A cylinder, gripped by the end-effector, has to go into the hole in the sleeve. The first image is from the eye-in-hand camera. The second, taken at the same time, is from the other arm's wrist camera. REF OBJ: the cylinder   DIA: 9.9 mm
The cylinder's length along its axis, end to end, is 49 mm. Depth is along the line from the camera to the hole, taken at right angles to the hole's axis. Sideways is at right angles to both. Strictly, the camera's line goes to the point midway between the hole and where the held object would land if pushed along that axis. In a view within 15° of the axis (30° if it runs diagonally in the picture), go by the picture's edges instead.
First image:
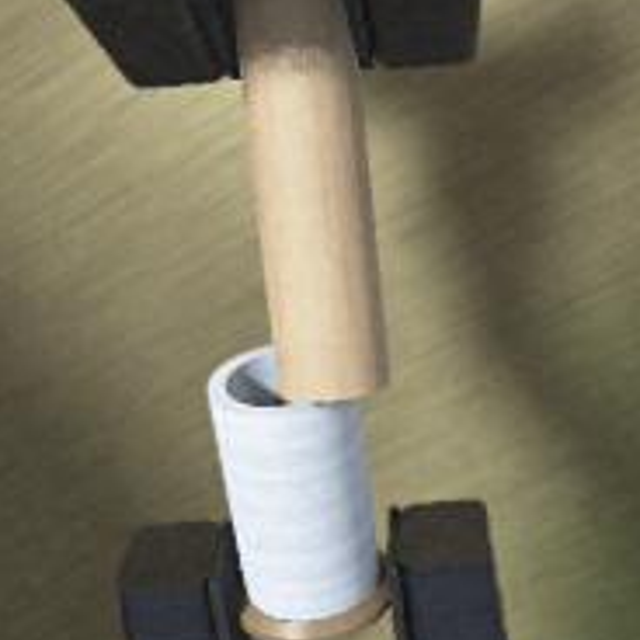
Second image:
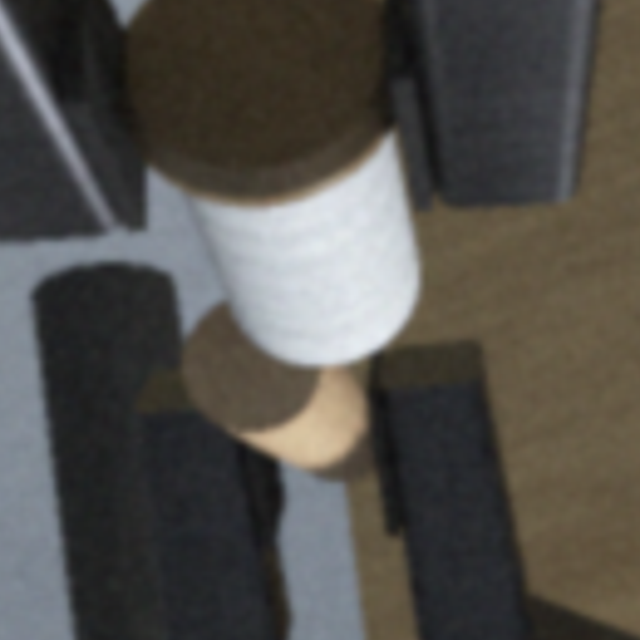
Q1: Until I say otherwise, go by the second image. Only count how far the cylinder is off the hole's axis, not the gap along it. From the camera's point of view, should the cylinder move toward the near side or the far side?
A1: Toward the far side.
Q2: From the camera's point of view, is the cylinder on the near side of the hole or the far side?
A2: The near side.
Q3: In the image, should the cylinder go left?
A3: No
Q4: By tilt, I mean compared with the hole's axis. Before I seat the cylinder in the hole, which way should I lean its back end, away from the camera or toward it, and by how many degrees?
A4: Toward the camera, by 16 degrees.
